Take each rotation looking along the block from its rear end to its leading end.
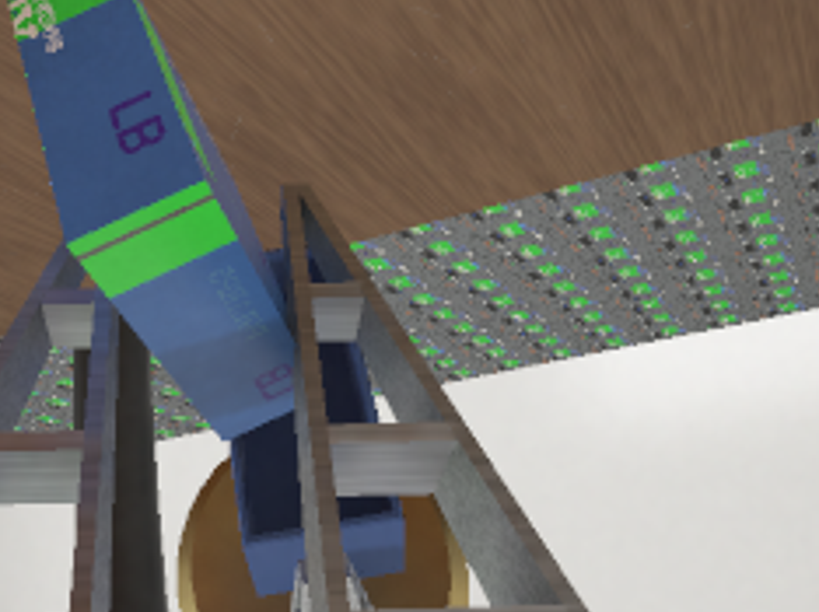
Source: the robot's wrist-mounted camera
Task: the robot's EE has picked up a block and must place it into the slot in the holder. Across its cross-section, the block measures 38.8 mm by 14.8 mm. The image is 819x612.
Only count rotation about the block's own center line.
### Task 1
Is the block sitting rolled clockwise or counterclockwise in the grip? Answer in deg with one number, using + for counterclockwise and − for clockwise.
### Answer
16.7
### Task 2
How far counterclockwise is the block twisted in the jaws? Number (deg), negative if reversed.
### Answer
16.7
